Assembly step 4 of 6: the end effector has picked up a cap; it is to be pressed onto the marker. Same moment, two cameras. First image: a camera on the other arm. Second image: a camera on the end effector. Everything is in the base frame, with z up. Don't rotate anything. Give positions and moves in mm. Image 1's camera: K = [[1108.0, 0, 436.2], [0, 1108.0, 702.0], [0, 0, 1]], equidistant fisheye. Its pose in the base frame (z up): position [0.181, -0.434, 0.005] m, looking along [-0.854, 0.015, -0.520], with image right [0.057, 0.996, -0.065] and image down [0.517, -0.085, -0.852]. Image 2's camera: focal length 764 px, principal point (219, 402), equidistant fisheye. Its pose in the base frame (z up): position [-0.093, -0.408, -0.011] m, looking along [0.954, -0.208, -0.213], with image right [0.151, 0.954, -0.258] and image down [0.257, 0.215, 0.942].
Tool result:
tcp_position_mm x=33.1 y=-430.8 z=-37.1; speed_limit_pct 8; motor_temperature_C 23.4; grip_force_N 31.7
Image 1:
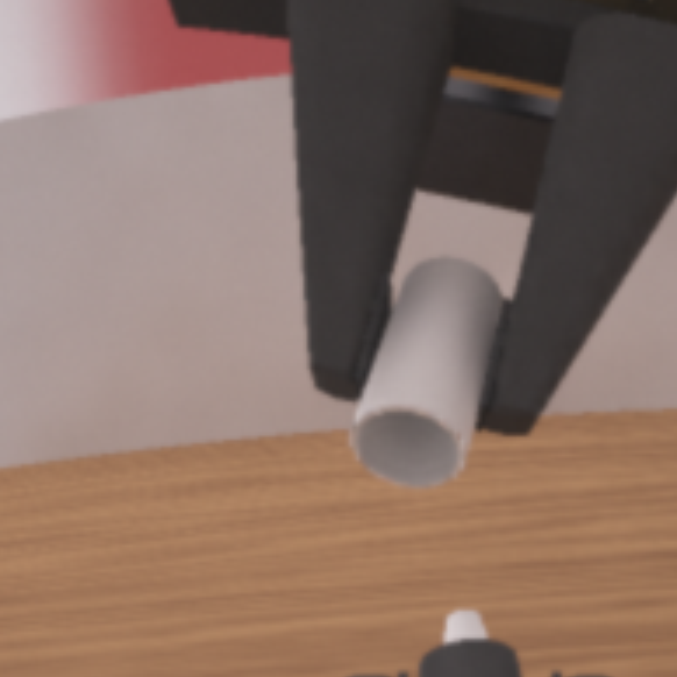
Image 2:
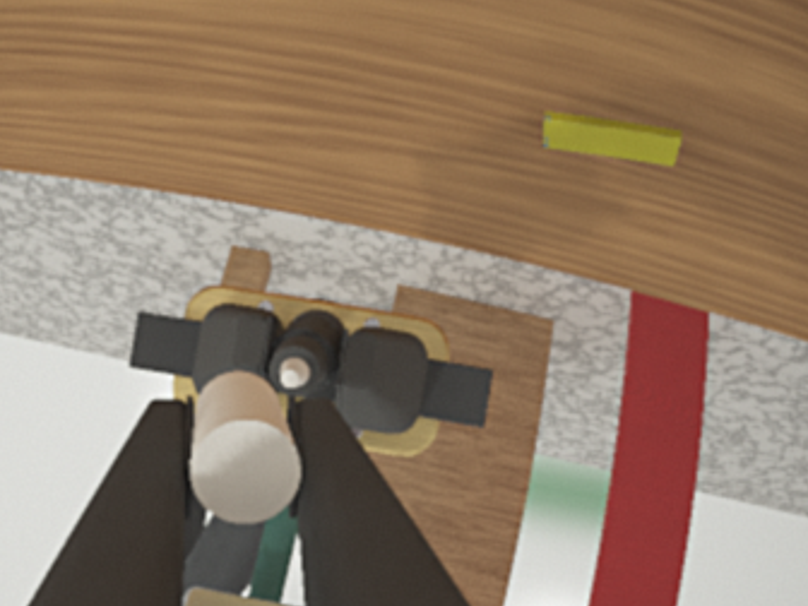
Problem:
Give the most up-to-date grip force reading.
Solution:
31.7 N

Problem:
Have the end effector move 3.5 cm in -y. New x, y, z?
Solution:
x=33.1 y=-465.8 z=-37.1

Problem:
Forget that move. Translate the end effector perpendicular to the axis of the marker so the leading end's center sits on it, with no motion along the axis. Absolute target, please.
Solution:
x=32.7 y=-425.9 z=-37.7
